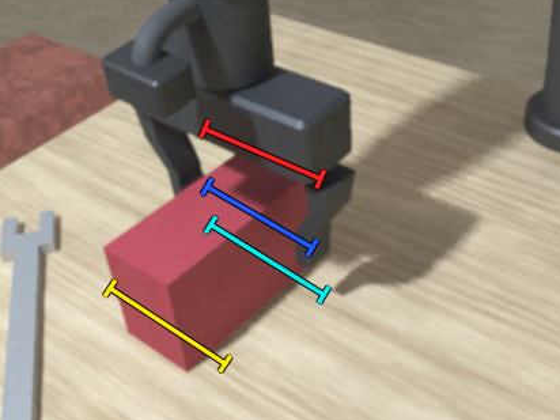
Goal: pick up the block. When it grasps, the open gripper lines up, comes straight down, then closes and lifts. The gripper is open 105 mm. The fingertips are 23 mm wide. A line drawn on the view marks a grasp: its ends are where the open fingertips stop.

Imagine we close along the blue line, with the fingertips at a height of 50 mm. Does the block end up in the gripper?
Yes.
